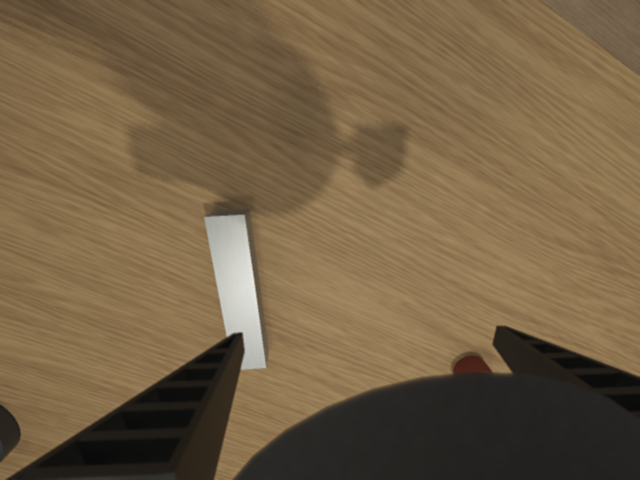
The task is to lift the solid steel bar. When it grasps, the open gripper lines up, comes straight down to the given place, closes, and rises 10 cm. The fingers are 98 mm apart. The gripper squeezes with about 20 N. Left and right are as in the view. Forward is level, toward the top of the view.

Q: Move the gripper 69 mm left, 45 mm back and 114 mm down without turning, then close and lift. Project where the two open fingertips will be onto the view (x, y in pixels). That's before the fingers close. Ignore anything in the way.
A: (193, 296) and (314, 293)

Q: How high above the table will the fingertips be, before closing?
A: 11 mm

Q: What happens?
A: It's held firmly, and lifts cleanly.

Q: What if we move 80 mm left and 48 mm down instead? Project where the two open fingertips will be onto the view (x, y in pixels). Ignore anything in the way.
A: (113, 286) and (296, 282)

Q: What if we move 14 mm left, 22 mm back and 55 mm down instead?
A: (243, 311) and (407, 307)

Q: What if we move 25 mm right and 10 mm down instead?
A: (309, 324) and (536, 318)

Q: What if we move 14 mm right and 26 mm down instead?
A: (285, 305) and (488, 300)
